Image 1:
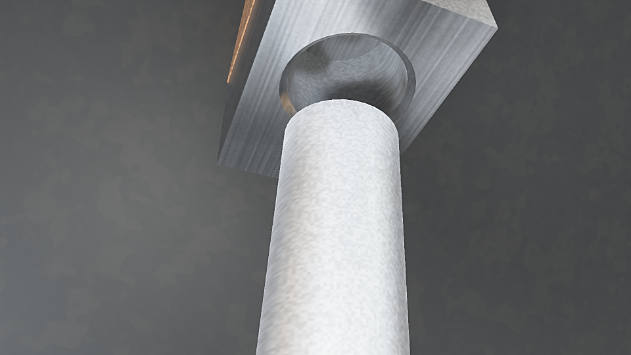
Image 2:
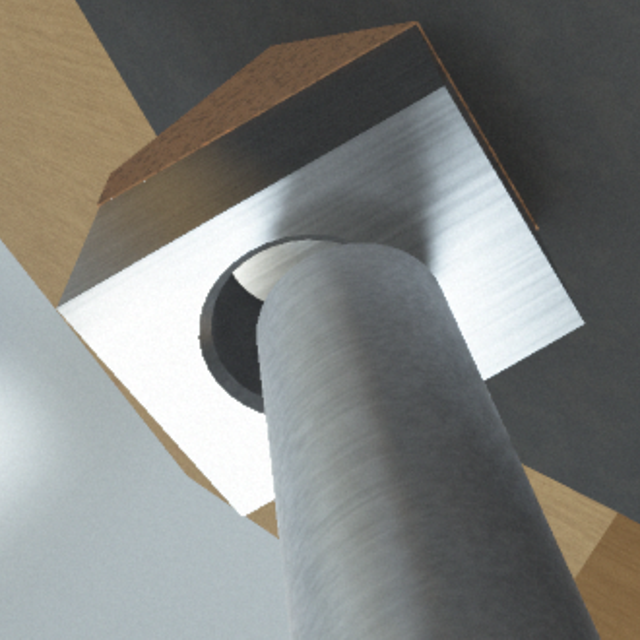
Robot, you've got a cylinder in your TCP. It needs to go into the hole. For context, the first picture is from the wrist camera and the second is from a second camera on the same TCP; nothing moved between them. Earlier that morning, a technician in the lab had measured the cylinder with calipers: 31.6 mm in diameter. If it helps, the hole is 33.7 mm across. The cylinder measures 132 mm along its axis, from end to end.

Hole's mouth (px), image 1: (347, 91)
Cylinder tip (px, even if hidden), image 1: (341, 135)
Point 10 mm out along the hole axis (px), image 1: (349, 116)
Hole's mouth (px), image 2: (310, 331)
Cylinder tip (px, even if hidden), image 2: (352, 321)
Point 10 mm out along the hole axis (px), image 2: (311, 362)
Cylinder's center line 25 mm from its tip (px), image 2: (377, 410)
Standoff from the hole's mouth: 8 mm
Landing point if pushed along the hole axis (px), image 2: (350, 298)
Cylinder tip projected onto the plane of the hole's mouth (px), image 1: (339, 116)

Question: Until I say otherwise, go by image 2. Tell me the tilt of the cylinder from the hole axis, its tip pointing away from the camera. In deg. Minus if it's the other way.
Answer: -1

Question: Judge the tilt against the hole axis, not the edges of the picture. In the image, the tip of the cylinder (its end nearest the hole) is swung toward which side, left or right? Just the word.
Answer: left

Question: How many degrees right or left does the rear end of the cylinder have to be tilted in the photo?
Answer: 5° left.

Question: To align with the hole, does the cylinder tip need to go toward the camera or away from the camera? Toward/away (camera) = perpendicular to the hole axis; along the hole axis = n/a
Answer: Away
